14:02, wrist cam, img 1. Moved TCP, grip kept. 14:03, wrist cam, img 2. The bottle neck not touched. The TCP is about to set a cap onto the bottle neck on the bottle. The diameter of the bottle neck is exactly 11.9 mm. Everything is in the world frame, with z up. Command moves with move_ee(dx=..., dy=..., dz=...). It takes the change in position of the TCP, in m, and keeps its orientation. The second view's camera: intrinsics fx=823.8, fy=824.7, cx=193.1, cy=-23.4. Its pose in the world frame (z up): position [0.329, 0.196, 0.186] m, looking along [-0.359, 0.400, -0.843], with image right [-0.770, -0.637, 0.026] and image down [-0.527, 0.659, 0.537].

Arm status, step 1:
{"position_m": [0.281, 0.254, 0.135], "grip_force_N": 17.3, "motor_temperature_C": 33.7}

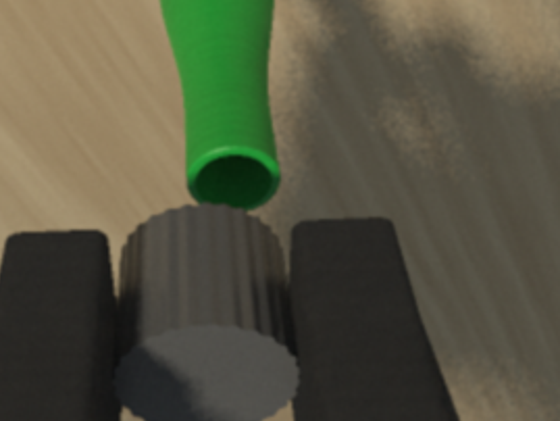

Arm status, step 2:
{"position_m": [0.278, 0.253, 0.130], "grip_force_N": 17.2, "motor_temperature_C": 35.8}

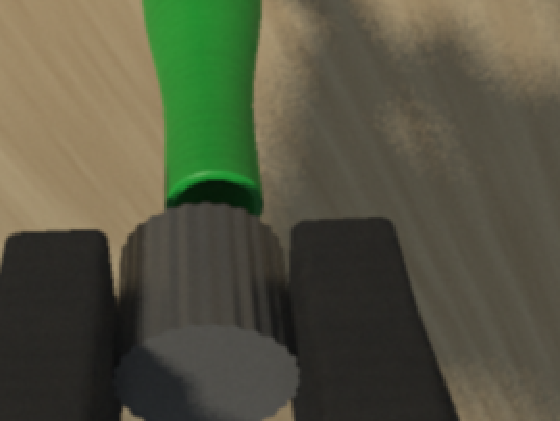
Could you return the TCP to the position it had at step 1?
move_ee(dx=0.003, dy=0.001, dz=0.005)
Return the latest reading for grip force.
17.2 N
